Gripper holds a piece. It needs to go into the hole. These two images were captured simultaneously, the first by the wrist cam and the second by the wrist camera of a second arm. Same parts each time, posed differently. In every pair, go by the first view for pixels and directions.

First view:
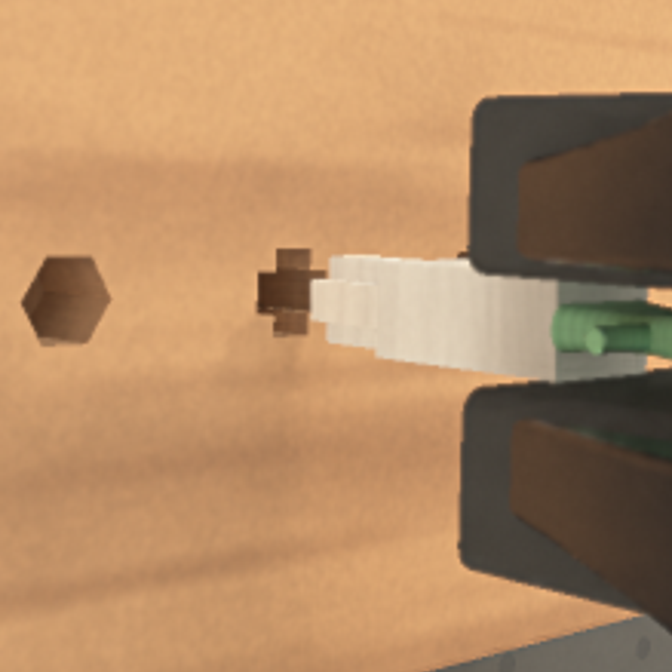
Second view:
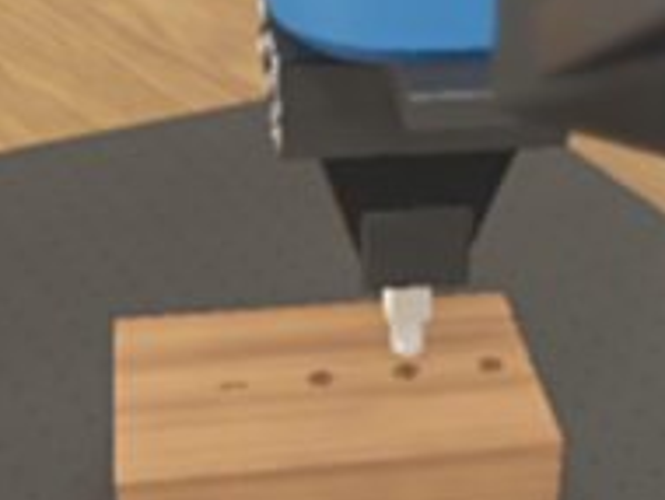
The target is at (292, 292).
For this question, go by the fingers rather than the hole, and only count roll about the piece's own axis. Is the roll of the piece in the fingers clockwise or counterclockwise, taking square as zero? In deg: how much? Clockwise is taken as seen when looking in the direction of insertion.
0°
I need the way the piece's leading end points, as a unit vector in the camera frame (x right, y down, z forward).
[-0.73, 0.04, 0.68]
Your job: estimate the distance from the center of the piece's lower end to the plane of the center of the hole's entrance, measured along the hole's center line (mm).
5

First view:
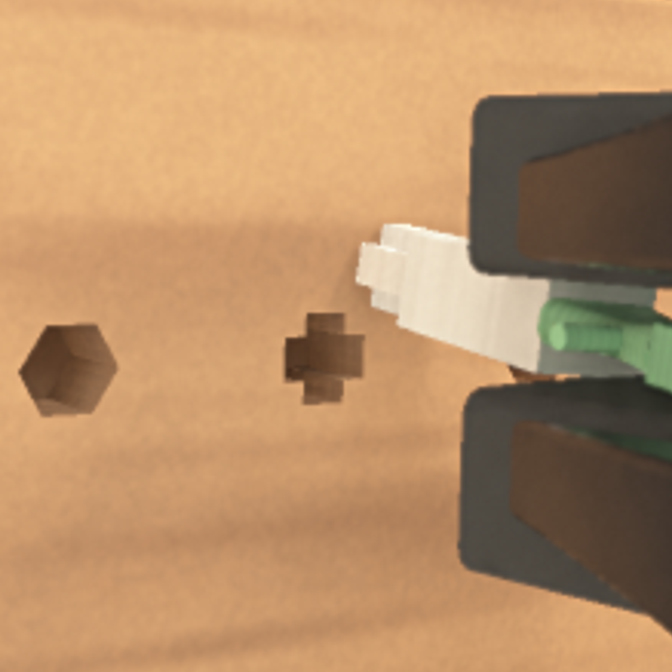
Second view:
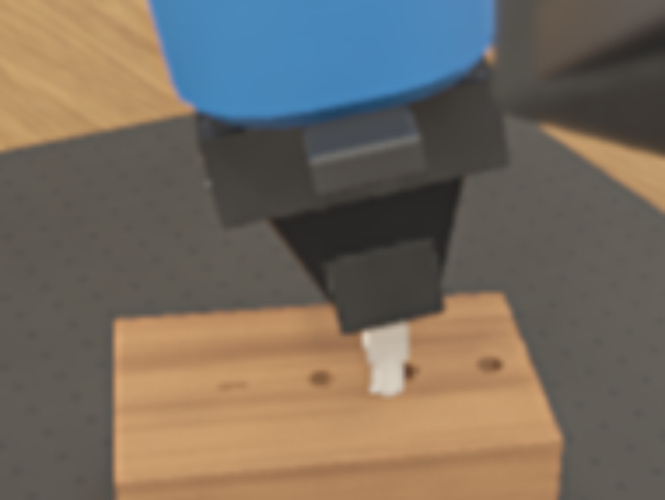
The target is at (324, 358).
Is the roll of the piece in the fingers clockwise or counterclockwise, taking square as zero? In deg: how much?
5° clockwise
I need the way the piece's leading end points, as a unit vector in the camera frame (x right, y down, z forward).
[-0.59, -0.04, 0.81]
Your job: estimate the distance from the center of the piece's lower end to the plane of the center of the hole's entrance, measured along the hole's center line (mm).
0
